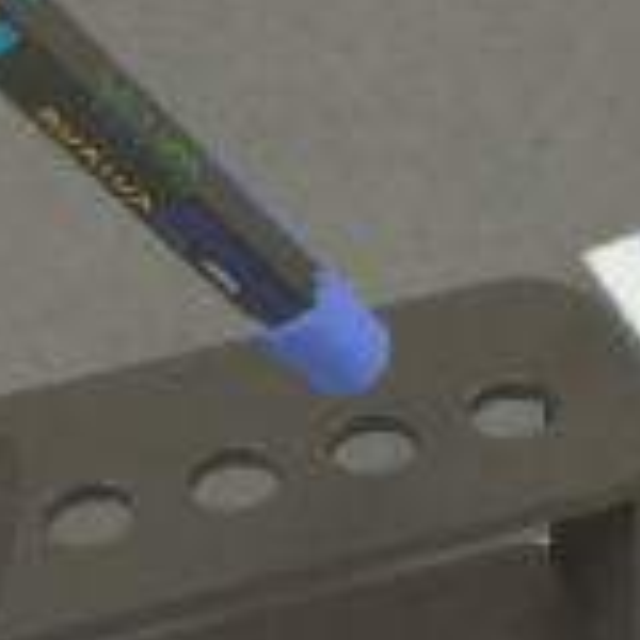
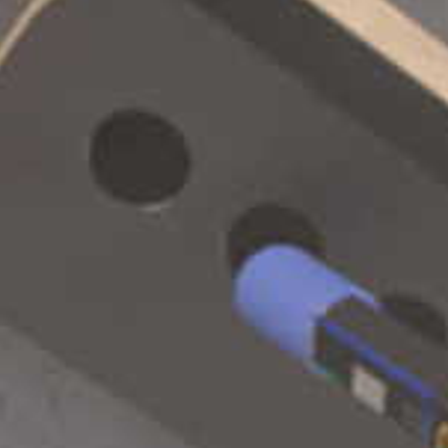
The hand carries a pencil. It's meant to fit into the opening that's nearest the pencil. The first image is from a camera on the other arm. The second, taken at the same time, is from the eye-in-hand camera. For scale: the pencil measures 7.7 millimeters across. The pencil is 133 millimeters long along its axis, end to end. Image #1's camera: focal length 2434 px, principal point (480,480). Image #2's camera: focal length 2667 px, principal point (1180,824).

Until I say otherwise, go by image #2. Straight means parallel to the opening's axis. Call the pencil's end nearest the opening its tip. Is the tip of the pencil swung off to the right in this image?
No.
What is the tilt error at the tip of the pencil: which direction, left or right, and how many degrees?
Left, 30°
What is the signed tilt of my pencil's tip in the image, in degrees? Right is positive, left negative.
-30°
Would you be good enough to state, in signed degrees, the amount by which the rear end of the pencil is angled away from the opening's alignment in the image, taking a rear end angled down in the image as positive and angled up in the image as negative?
+7°
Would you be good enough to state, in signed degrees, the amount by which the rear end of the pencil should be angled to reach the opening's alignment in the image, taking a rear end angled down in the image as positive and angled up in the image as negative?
-7°
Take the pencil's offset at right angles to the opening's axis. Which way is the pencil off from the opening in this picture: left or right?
right
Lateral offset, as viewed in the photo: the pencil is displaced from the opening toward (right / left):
Right
